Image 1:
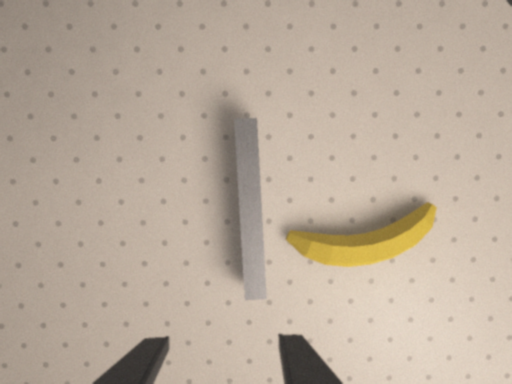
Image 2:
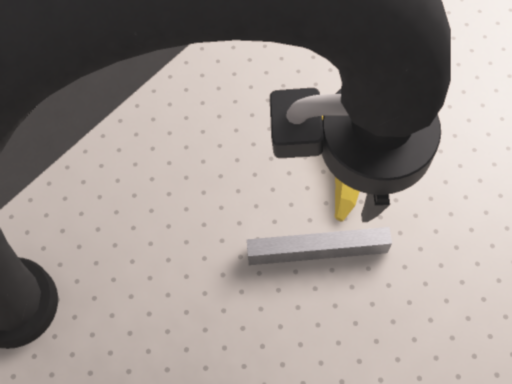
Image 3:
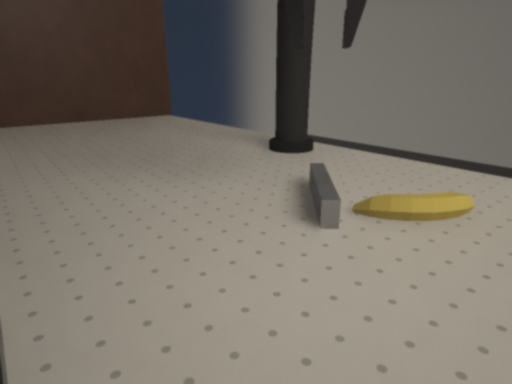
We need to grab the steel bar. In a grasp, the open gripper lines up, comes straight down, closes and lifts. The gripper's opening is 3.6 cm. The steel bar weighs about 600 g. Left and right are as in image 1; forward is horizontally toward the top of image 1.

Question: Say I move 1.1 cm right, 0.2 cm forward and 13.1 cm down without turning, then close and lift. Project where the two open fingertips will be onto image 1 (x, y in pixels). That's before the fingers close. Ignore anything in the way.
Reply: (231, 240) and (277, 240)

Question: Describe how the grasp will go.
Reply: The fingers miss it, and close on air.

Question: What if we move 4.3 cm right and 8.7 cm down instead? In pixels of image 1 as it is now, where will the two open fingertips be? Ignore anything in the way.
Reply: (276, 260) and (333, 259)

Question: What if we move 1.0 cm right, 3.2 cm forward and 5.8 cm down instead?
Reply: (219, 218) and (288, 217)
